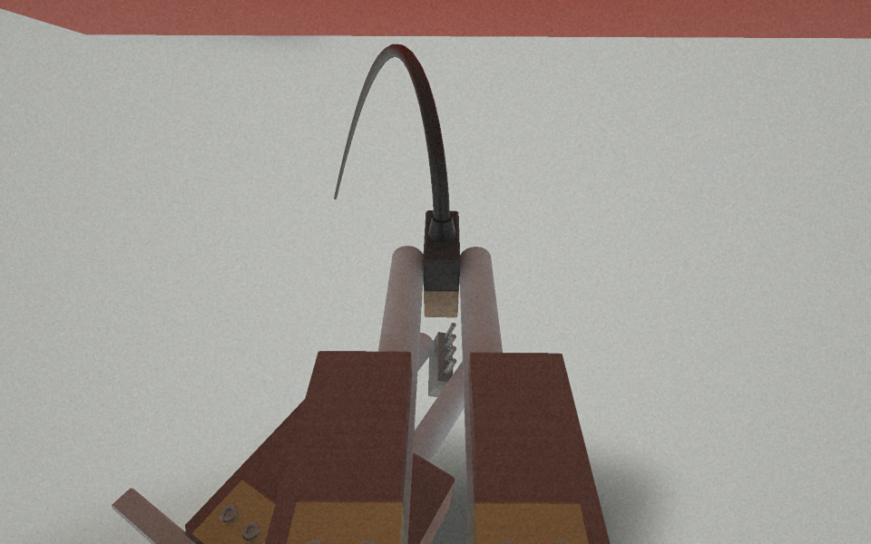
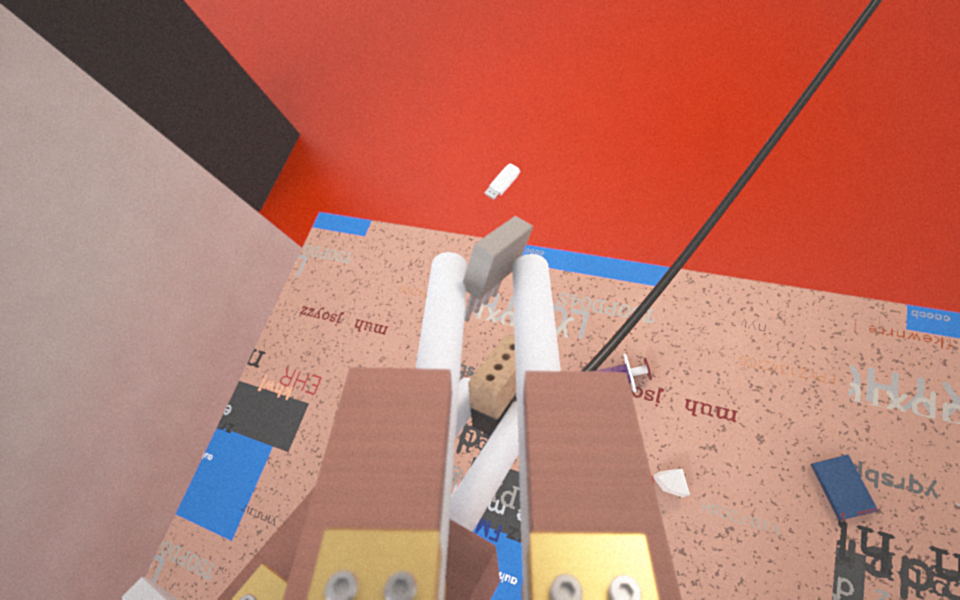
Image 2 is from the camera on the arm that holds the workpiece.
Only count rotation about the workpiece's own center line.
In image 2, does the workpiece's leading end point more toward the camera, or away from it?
away
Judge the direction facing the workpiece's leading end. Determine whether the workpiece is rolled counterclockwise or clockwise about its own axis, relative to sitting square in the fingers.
counterclockwise
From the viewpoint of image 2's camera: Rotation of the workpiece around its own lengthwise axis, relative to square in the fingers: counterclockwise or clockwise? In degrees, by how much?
clockwise, 31.2°
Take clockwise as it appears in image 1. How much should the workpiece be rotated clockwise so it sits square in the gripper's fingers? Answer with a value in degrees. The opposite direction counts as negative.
31.2
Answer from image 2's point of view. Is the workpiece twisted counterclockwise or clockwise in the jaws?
clockwise
